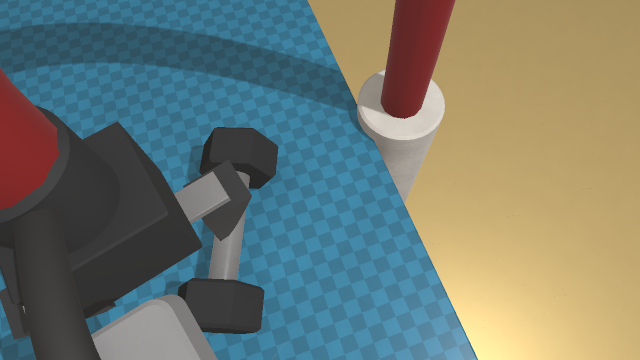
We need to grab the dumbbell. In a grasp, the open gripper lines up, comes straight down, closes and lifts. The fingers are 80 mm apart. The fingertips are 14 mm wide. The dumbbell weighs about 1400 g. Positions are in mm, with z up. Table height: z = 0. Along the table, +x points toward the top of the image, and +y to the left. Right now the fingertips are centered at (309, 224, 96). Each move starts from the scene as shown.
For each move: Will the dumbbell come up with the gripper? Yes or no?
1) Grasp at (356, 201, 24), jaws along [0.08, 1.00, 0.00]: Yes
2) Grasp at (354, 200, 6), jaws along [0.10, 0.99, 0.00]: Yes
